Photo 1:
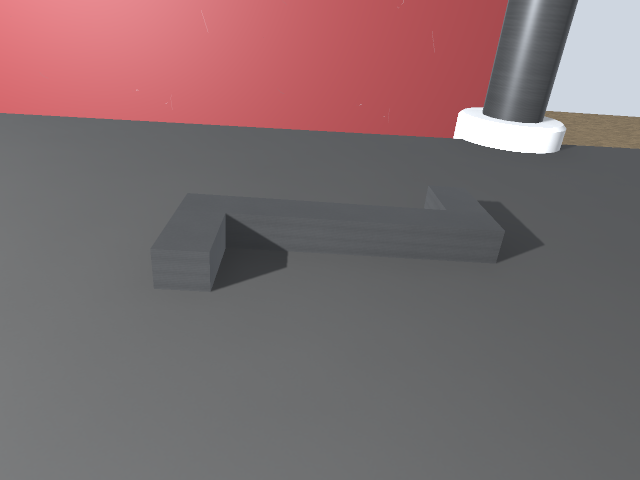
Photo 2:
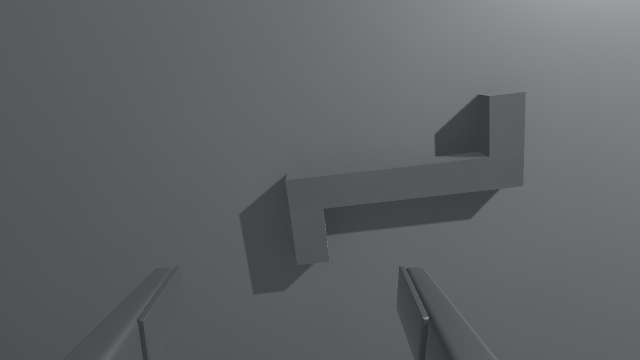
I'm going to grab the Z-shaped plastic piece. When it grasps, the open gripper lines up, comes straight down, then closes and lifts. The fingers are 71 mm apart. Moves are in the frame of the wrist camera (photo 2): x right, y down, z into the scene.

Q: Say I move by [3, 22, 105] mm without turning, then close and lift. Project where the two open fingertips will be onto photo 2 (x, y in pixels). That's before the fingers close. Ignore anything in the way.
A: [248, 276] and [367, 276]

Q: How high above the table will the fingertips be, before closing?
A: 6 mm

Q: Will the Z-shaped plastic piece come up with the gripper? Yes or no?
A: No
